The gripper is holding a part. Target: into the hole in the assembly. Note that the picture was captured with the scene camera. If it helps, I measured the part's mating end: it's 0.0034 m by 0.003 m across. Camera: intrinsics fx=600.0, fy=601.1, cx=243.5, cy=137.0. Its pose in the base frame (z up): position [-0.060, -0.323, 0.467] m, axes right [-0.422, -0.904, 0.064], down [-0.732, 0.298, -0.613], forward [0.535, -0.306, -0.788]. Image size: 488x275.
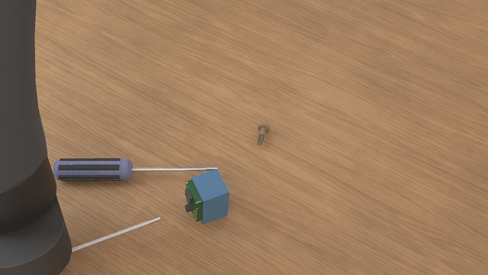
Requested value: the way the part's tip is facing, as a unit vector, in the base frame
[0.01, -1.00, 0.00]
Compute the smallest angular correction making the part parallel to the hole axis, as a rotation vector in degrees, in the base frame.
[0, 0, -1]
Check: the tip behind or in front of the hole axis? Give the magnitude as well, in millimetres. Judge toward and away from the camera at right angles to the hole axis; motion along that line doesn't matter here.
Unclear from this view: somewhere between 13.0 mm in front and 6.0 mm behind. I'd look again from closer, or from another side.
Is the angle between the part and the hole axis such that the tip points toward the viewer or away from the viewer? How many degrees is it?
0°
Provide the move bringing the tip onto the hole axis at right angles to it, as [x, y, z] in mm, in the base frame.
[0.7, 0.0, -0.9]
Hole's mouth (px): (185, 208)
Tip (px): (160, 218)
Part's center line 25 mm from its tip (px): (130, 228)
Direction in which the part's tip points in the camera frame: [0.90, -0.30, 0.31]
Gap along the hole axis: 22.7 mm
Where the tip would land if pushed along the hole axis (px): (186, 208)
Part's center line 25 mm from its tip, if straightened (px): (130, 228)
